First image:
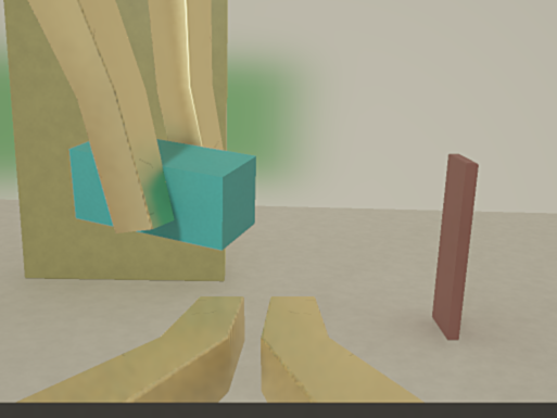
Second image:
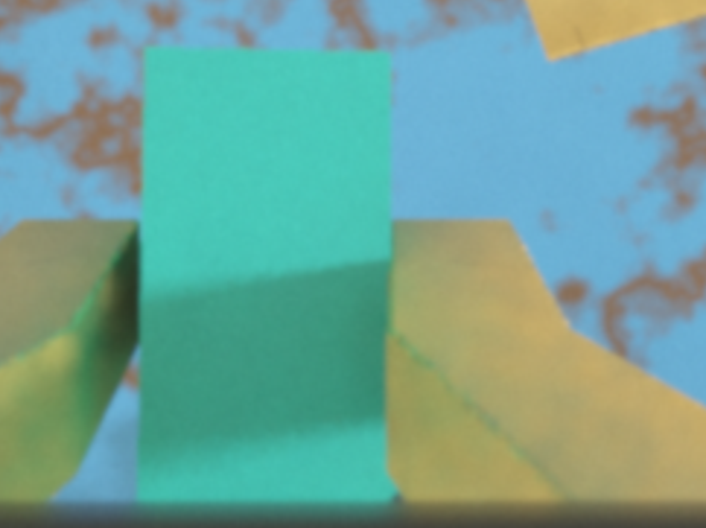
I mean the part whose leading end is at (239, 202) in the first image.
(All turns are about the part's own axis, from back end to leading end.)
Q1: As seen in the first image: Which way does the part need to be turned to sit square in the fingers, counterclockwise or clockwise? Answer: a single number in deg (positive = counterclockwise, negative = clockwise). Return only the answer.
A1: -8
